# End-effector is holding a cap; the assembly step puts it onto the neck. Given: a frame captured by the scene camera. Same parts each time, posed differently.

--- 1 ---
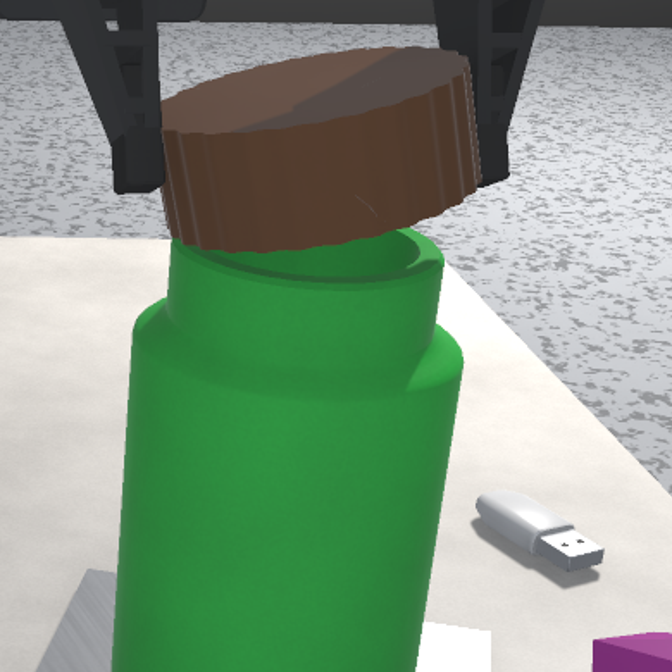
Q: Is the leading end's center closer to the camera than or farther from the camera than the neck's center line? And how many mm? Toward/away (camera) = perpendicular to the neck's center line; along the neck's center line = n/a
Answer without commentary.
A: 2.5 mm closer
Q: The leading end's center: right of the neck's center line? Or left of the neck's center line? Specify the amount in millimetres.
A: 1.7 mm right
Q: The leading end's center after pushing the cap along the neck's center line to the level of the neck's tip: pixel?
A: (316, 245)
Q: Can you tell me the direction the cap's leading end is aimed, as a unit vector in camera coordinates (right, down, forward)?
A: [0.20, 0.90, 0.38]

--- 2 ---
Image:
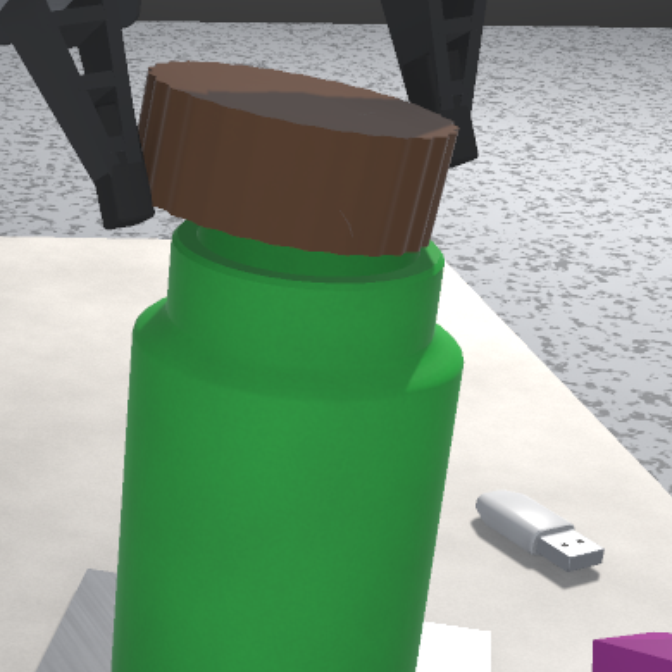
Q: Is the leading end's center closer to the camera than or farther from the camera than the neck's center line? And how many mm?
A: 1.6 mm farther
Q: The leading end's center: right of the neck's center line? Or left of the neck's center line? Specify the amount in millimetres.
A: 6.0 mm left
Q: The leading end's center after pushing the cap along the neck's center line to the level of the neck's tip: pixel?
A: (275, 235)
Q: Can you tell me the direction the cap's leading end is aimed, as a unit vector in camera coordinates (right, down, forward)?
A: [-0.17, 0.91, 0.37]

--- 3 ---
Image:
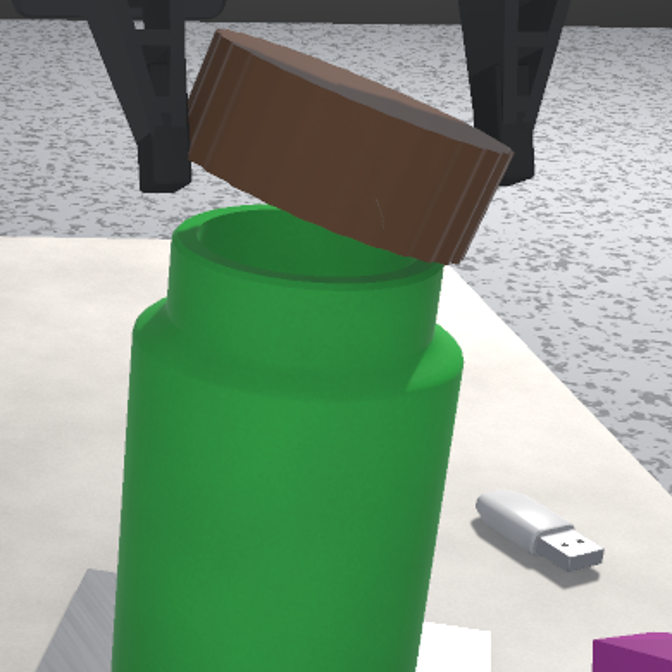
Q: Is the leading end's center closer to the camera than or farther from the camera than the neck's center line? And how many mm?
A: 3.0 mm closer
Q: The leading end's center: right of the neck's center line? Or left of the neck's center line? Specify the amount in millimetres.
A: 0.8 mm right
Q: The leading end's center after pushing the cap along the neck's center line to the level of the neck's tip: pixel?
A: (311, 246)
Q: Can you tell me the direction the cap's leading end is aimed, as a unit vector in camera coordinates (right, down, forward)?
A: [-0.36, 0.87, 0.33]

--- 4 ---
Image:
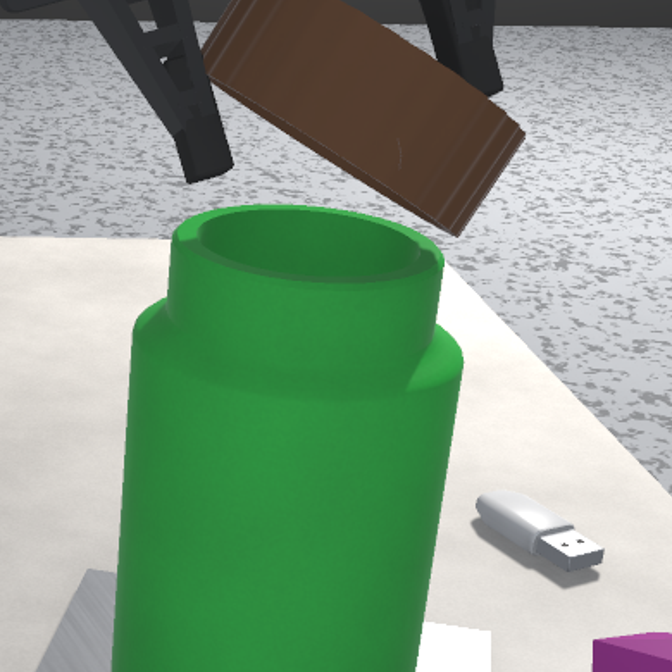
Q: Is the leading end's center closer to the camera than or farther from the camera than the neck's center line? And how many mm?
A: 2.8 mm closer
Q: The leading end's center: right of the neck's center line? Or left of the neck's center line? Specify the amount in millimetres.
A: 1.1 mm right
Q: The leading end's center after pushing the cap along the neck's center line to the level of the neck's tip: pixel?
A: (313, 245)
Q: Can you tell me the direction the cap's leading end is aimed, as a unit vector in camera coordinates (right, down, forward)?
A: [-0.53, 0.83, 0.19]

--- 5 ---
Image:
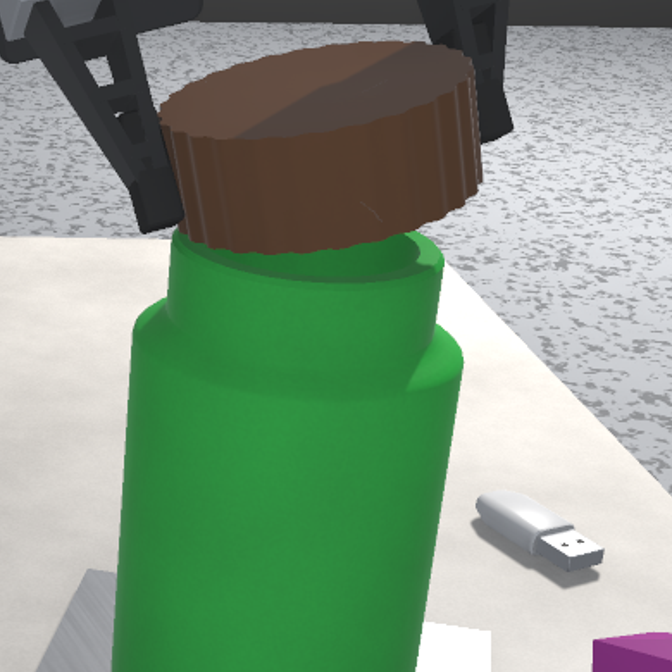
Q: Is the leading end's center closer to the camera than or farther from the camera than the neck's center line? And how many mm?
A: 4.3 mm farther
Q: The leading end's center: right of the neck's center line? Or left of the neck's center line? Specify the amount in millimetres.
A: 2.5 mm right
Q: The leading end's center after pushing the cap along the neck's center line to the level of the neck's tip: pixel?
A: (321, 235)
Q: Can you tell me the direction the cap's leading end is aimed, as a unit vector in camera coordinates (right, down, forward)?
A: [0.19, 0.88, 0.44]

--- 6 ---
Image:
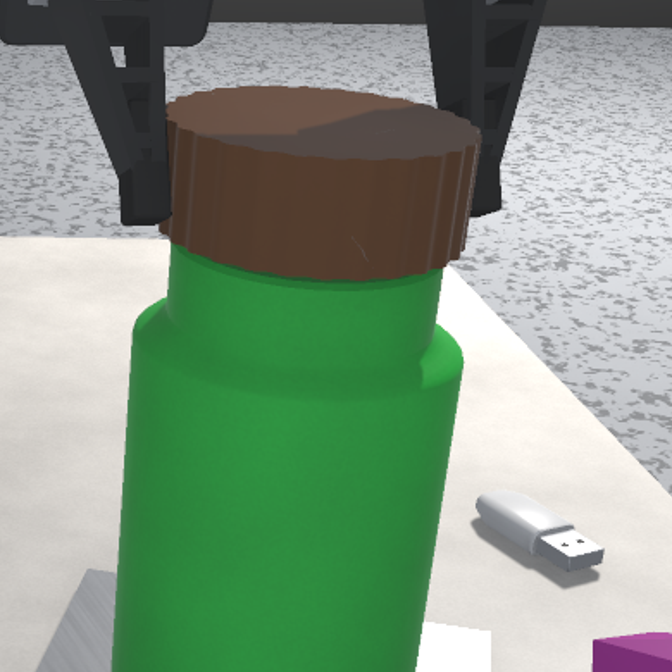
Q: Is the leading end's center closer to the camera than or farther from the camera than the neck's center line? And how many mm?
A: 0.0 mm
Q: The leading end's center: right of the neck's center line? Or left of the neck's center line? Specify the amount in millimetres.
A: 0.0 mm
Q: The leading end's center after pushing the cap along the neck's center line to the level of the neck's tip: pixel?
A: (307, 240)
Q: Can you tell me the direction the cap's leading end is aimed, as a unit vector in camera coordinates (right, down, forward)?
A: [-0.05, 0.91, 0.41]

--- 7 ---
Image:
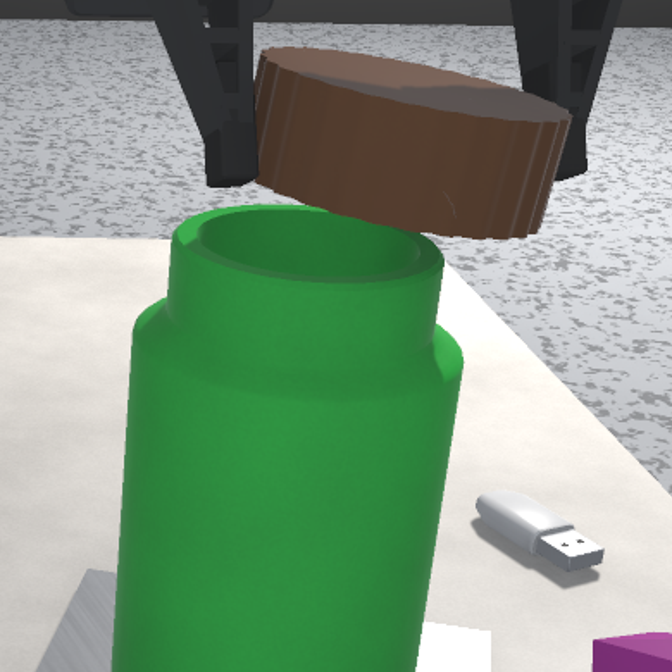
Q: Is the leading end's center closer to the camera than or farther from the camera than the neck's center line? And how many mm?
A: 6.5 mm farther
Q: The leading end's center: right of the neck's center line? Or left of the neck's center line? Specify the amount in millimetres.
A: 13.5 mm right
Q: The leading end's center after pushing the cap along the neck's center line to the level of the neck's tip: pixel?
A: (381, 238)
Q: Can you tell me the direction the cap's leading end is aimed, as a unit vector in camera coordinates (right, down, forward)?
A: [-0.17, 0.91, 0.37]
